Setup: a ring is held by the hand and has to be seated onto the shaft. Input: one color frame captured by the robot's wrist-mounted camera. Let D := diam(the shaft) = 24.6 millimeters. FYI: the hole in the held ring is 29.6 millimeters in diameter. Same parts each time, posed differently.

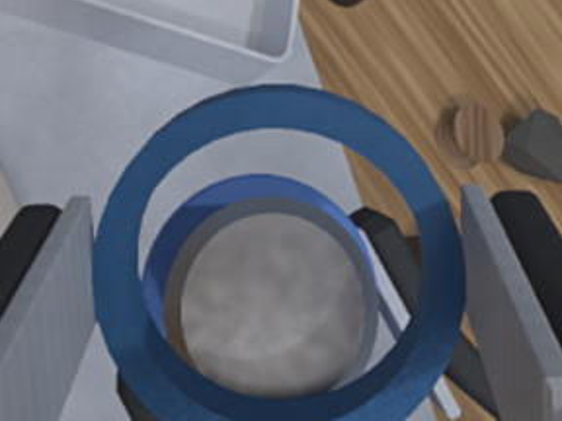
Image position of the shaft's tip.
(273,309)
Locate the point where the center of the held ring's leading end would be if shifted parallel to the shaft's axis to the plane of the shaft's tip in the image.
(271,257)

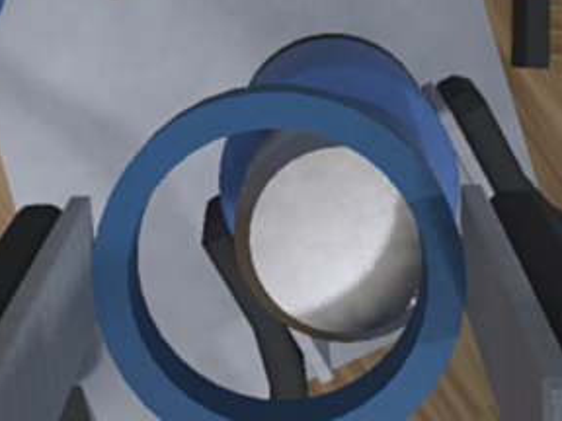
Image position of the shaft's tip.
(343,240)
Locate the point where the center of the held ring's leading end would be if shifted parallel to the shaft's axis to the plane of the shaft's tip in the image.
(280,240)
